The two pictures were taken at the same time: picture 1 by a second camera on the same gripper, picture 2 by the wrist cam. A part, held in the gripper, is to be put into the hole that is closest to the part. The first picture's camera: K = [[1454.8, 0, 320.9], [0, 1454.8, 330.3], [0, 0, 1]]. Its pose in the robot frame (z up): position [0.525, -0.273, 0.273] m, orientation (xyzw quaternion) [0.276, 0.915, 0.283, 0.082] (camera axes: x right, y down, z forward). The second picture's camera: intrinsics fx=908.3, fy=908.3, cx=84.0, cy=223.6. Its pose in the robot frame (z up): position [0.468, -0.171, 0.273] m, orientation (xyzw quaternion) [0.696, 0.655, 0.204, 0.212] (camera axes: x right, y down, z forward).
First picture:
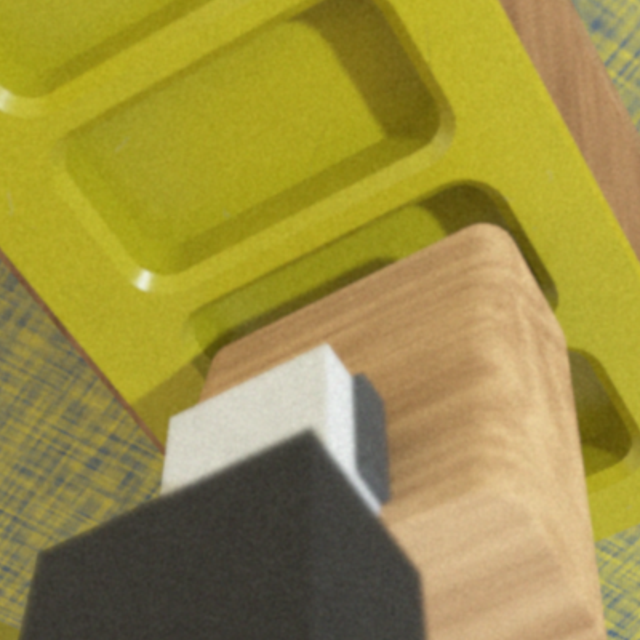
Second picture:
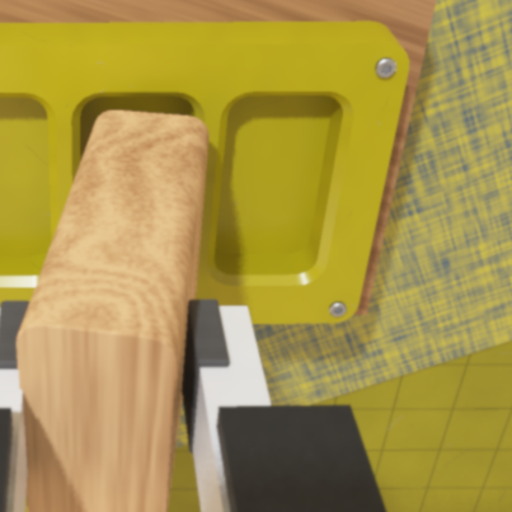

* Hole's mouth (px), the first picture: (367, 320)
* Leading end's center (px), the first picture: (385, 356)
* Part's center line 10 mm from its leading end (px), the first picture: (382, 387)
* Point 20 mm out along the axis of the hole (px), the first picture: (372, 399)
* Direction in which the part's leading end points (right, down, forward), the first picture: [0.09, -0.42, 0.90]
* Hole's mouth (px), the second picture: (135, 196)
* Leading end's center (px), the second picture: (148, 208)
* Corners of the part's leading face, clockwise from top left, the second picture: (94, 108), (210, 117), (195, 297), (94, 286)
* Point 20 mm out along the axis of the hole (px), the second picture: (140, 244)
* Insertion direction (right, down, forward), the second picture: [-0.01, -0.56, 0.83]
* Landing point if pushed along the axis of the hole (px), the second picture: (146, 191)
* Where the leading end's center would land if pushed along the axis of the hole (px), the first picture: (383, 328)
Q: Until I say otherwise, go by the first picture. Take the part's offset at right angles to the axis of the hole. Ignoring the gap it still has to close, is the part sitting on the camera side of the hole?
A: No
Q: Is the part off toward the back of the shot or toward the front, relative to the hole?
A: Toward the back
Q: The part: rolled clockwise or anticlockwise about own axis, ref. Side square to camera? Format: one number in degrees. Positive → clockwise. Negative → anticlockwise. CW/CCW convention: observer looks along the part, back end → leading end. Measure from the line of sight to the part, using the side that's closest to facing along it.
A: -35
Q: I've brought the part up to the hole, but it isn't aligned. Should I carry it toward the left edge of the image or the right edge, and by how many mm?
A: The left edge, 2.3 mm
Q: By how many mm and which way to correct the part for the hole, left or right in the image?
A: 2.3 mm left
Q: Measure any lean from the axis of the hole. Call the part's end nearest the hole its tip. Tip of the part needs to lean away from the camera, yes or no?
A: No
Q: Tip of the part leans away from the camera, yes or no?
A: Yes
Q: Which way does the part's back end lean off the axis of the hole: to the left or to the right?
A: Left
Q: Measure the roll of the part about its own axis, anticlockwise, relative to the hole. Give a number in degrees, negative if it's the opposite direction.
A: 0
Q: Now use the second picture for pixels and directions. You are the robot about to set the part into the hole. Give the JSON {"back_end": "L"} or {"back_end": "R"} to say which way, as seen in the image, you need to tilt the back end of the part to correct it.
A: {"back_end": "R"}
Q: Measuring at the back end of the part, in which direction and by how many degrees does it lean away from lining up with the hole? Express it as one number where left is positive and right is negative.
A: +11°
